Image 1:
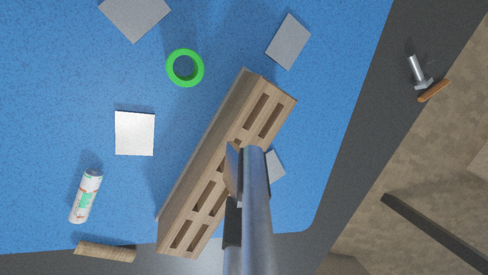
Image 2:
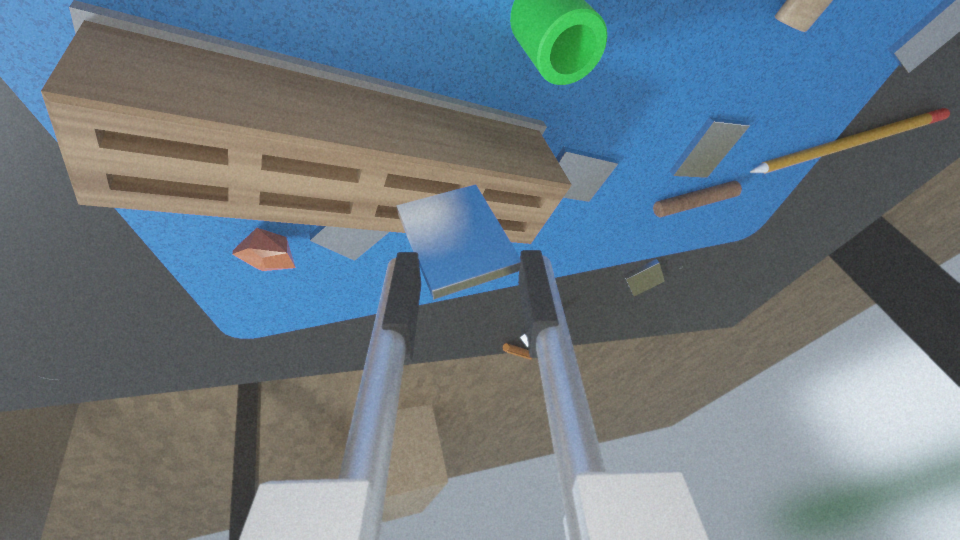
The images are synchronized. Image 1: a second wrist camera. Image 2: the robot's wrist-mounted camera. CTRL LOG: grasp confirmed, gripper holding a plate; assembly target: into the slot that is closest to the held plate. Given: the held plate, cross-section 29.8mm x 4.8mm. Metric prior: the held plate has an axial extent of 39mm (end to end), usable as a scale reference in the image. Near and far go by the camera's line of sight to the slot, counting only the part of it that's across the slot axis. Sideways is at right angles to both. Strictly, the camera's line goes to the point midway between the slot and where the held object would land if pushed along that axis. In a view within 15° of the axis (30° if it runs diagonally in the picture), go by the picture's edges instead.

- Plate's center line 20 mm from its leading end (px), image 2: (457, 237)
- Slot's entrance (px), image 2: (425, 185)
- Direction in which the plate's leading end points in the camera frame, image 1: [-0.31, -0.24, 0.92]
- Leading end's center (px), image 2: (437, 199)
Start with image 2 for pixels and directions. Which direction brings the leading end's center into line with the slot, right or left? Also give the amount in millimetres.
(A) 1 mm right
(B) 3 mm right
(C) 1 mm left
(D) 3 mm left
D
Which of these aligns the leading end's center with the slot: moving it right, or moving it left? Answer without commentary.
Left
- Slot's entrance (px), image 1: (229, 155)
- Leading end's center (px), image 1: (227, 160)
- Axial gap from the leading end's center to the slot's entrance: 13 mm
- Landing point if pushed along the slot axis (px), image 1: (224, 153)
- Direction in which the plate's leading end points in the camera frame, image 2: [-0.38, -0.74, 0.55]
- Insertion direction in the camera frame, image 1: [-0.30, -0.35, 0.89]
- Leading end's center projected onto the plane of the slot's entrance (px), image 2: (430, 176)
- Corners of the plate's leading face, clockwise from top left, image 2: (396, 205), (475, 183), (475, 193), (398, 214)
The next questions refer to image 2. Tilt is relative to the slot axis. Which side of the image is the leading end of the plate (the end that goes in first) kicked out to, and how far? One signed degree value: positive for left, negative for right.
7°
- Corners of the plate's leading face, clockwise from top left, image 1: (226, 140), (233, 141), (228, 179), (222, 179)
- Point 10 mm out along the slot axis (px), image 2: (431, 203)
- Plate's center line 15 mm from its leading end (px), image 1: (233, 168)
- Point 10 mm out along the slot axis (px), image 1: (232, 161)
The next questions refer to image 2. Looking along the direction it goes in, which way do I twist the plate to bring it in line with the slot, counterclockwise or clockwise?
Twist it 23° clockwise.
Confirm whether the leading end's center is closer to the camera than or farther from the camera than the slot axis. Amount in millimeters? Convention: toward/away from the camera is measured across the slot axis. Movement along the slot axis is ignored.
4 mm closer
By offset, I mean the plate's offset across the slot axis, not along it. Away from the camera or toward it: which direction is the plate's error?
Toward the camera.
